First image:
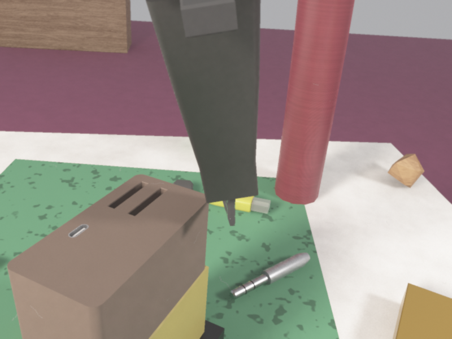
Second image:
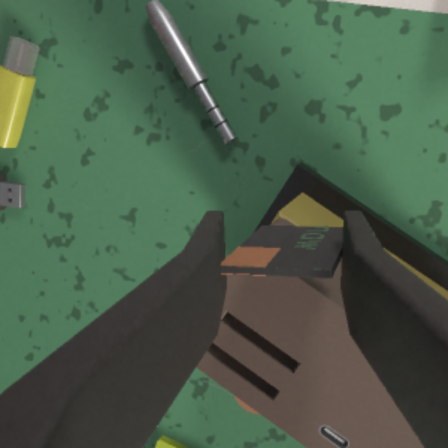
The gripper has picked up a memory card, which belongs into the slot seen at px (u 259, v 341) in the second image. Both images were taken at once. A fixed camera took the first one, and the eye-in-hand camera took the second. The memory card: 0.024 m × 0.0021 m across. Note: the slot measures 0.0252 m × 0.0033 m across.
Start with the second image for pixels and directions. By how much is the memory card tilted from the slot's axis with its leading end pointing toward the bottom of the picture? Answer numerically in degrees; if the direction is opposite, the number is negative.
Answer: -4
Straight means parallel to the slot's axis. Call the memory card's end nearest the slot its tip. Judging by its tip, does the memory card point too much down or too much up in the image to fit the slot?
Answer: up
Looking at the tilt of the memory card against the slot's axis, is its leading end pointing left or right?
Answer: right
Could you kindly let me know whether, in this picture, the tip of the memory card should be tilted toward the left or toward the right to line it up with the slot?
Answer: The tip should be tilted toward the left.
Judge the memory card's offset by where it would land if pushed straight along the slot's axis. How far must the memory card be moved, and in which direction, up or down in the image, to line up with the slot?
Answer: 33.9 mm down
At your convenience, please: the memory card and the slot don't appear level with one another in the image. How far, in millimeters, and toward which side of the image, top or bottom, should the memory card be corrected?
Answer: Toward the bottom, 33.9 mm
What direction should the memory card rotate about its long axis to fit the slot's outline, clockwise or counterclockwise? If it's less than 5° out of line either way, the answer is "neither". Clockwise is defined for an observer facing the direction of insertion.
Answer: clockwise
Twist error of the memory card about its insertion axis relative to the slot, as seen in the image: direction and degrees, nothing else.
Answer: counterclockwise 35°
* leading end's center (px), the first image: (227, 210)
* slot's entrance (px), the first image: (148, 200)
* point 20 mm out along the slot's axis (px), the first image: (148, 161)
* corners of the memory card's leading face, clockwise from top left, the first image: (221, 197), (225, 196), (235, 225), (230, 226)
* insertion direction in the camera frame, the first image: [-0.07, 0.88, 0.47]
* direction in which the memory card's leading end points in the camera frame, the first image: [0.00, 0.90, 0.44]
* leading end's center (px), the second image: (306, 229)
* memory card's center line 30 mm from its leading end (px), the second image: (276, 268)
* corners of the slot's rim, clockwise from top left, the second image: (226, 311), (299, 363), (293, 372), (220, 320)
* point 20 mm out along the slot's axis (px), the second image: (239, 374)
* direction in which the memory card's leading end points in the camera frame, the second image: [0.25, -0.23, 0.94]
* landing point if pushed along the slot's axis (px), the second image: (308, 227)
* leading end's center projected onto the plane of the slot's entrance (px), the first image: (227, 217)
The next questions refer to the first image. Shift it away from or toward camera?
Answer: Away
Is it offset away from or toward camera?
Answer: Toward
